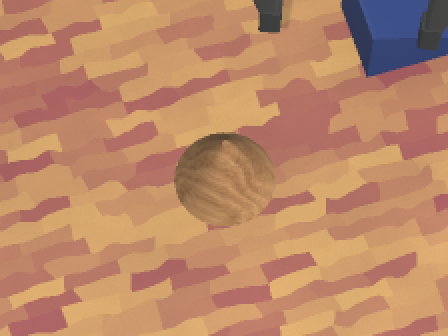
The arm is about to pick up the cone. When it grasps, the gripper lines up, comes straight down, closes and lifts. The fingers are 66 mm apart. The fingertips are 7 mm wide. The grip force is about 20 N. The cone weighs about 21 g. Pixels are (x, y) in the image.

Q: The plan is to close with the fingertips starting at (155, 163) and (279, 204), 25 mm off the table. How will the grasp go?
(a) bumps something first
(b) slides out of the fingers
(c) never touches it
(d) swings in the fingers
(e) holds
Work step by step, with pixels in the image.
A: Way in: clear.
The fingers overlap it by 6 mm from their tips.
They meet a corner or a slope.
That's too steep for friction to hold.
Answer: b
